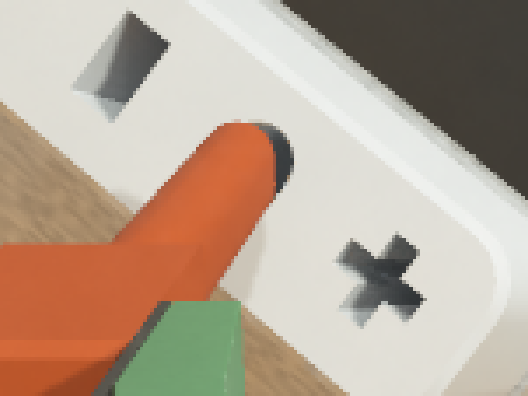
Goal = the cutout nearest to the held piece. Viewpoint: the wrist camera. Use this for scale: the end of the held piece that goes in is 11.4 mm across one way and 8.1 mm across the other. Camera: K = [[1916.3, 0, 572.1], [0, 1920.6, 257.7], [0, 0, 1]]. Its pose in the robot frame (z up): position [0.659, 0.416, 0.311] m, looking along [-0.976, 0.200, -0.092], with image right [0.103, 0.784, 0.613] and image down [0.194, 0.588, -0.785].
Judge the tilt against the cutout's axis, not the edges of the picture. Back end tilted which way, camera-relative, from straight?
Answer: Toward the camera.
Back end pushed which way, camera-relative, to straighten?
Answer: Away from the camera.
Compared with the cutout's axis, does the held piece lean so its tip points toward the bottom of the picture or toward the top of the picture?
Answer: up
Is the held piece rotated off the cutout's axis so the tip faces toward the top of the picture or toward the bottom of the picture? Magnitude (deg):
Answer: 14° up
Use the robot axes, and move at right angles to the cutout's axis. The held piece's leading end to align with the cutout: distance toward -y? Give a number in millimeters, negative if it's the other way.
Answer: +2.7
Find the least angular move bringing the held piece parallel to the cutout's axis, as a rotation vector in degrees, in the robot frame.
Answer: [-2, -6, -19]
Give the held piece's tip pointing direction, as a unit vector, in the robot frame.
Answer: [-0.99, 0.04, 0.12]
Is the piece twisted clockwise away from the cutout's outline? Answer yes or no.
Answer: No
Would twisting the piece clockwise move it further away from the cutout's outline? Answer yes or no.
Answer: No
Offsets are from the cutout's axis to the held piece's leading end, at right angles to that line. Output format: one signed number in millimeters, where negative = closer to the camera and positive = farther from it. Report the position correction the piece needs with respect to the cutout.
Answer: 3.2
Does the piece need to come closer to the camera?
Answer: No.
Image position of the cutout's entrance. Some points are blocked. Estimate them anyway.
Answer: (247, 172)
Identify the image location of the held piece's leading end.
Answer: (239, 170)
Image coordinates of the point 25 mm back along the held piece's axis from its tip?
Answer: (197, 224)
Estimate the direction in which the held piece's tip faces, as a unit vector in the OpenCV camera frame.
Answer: [0.00, -0.26, 0.97]
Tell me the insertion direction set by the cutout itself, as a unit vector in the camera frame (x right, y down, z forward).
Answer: [0.19, 0.03, 0.98]
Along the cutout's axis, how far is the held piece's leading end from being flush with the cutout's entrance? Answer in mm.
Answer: 11.1 mm
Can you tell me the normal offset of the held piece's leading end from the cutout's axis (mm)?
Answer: 3.2
